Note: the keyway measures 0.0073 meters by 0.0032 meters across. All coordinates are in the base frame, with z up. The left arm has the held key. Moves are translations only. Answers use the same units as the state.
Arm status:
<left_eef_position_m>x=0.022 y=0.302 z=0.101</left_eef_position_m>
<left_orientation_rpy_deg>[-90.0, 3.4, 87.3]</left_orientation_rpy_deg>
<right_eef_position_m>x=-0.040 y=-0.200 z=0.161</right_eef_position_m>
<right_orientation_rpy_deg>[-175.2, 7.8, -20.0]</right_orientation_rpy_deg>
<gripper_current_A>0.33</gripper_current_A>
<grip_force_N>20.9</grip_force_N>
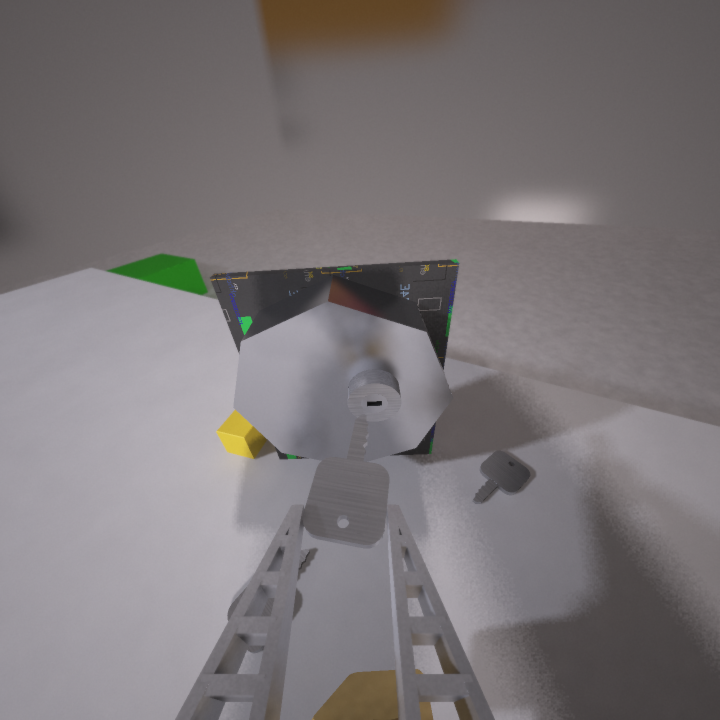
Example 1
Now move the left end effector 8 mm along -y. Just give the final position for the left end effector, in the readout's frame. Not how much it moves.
x=0.022 y=0.294 z=0.101
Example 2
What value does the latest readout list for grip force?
20.9 N
